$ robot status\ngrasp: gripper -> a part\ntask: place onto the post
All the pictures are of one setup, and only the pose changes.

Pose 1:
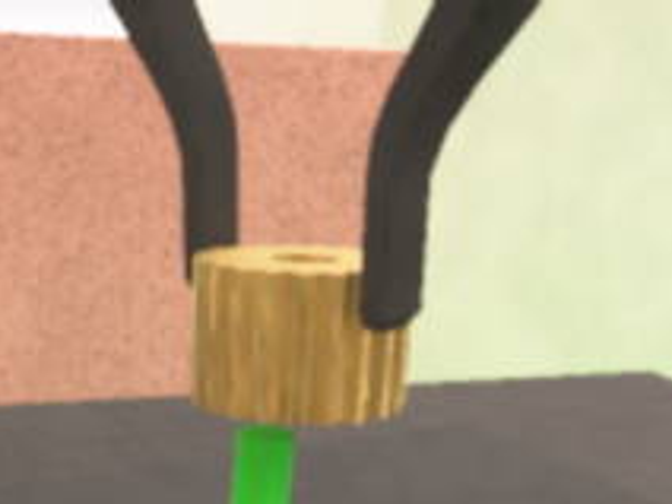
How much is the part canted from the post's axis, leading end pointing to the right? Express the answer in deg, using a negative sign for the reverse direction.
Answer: +3

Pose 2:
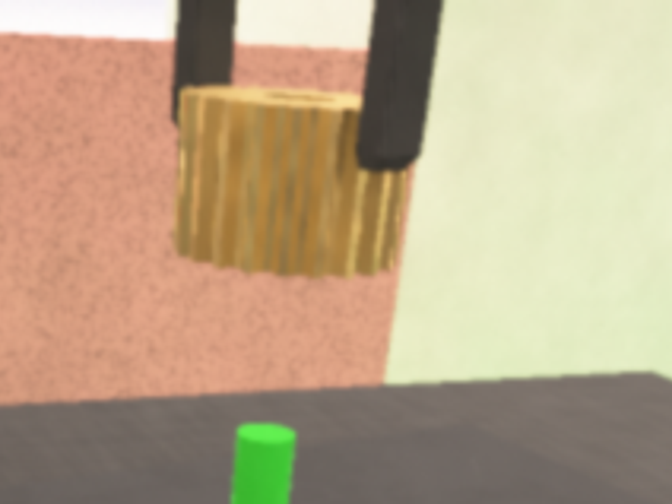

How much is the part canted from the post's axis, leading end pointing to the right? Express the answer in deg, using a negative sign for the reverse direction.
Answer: 0
